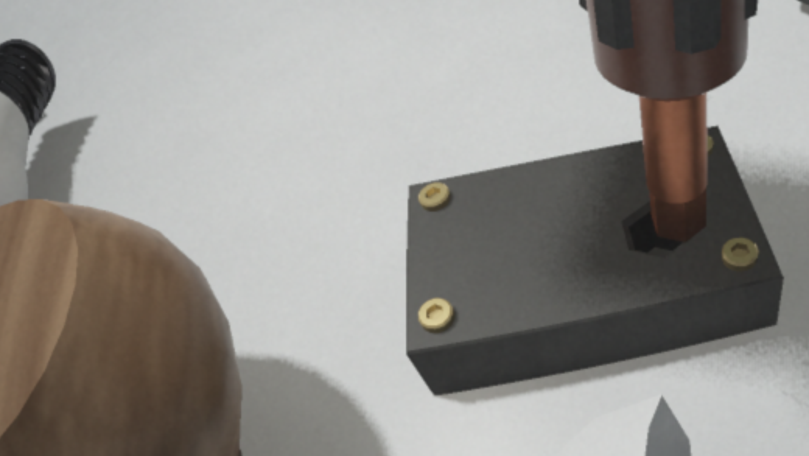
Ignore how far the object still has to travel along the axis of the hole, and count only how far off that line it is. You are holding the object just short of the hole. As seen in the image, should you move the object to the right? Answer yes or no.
No
